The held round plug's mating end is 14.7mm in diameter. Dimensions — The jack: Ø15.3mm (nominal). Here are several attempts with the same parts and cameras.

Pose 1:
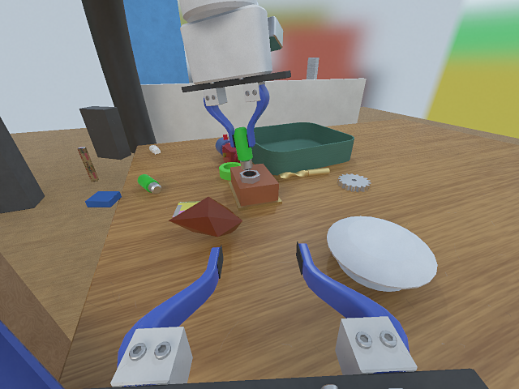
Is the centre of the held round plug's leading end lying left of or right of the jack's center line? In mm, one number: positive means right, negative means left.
-2.9
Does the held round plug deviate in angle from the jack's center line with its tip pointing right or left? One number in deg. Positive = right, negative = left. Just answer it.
7
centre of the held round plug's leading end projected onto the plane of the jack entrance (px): (247,172)

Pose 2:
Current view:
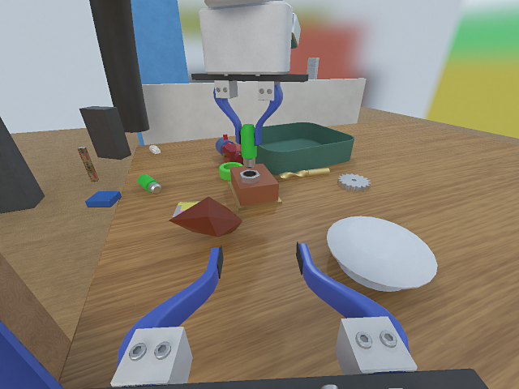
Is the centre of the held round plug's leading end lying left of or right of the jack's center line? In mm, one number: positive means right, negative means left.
0.0
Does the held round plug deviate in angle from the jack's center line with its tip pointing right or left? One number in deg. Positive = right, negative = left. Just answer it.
0
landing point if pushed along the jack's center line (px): (249,173)

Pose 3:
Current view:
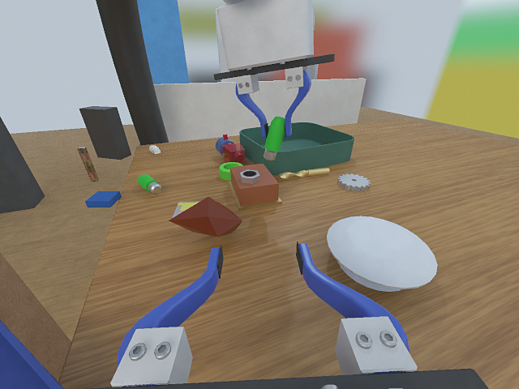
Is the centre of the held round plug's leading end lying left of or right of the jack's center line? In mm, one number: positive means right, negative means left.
24.1
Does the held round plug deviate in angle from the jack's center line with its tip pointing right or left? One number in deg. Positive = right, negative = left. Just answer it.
-14
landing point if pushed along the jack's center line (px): (268,173)

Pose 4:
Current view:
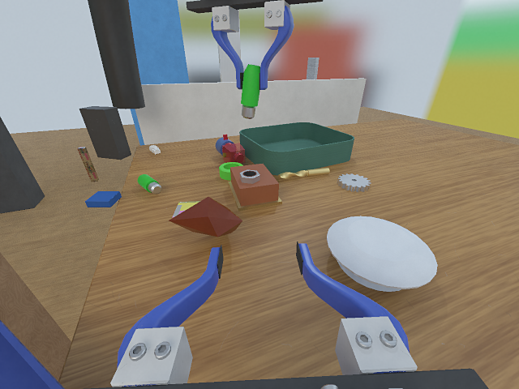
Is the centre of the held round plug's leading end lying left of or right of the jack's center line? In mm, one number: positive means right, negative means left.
-0.4
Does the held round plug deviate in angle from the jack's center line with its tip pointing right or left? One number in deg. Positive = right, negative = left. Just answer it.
-9
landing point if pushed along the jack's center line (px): (249,174)
